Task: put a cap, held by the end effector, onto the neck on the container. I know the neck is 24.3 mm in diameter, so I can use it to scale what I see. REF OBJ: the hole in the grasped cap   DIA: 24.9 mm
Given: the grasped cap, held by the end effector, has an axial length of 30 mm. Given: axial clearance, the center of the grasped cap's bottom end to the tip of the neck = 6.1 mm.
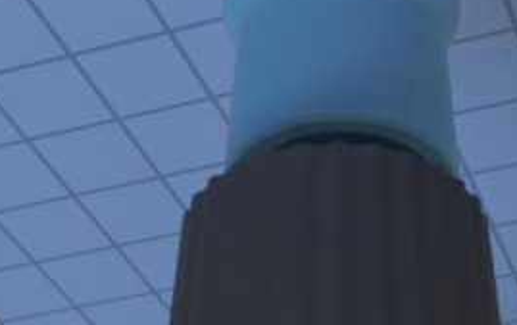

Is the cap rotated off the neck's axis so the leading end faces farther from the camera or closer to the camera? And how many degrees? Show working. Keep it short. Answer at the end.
If it were straight, the cap would be seen about 59° from end-on
It's seen about 59° from end-on
Its rear end leans 59 - 59 = 0°
=> 0°
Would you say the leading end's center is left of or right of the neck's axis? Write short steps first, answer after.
Leading end at [335, 236], neck at [341, 191]
Gap along the axis ≈ 6.1 mm
Pushed straight on, it lands at [335, 178]
Its miss has a component of 6.5 px left
Scale that way ≈ 9.87 px/mm
Offset = 6.5 / 9.87 = 0.7 mm
=> left
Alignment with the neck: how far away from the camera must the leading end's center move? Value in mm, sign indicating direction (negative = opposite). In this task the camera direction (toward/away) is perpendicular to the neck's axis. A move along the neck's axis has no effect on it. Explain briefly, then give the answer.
Leading end at [335, 236], neck at [341, 191]
Gap along the axis ≈ 6.1 mm
Pushed straight on, it lands at [335, 178]
Its miss has a component of 13.2 px closer to the camera
Scale that way ≈ 5.85 px/mm
Offset = 13.2 / 5.85 = 2.3 mm
=> 2.3
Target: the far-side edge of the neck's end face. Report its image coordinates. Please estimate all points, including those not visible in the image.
[341, 255]
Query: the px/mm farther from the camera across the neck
5.8
